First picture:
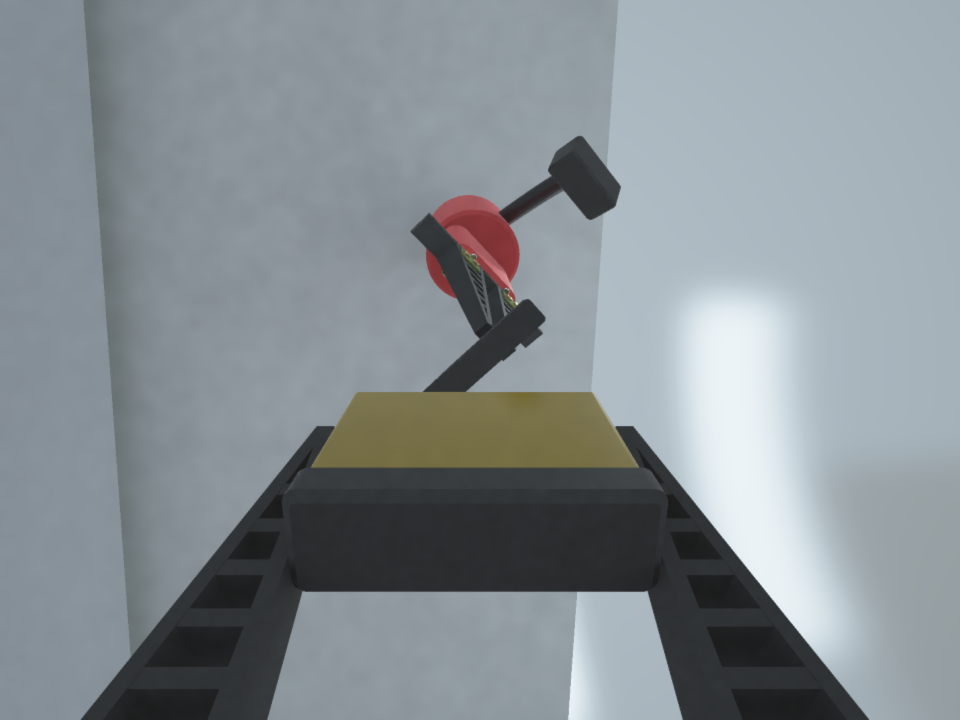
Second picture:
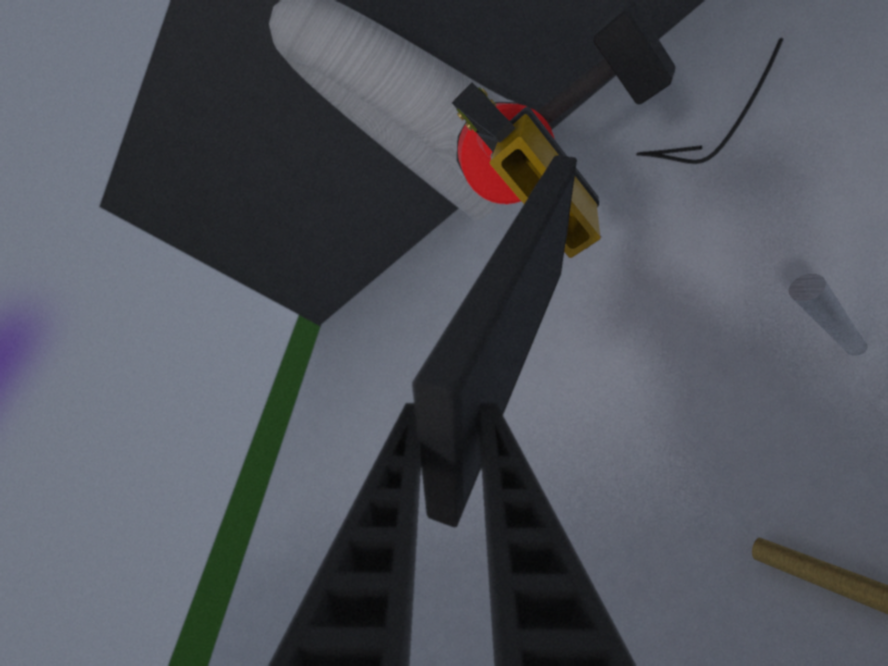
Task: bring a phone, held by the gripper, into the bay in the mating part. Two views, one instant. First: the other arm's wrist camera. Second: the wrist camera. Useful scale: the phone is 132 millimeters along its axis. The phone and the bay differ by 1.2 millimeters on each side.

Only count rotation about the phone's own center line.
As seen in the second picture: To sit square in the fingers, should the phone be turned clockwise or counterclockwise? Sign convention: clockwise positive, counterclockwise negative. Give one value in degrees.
2
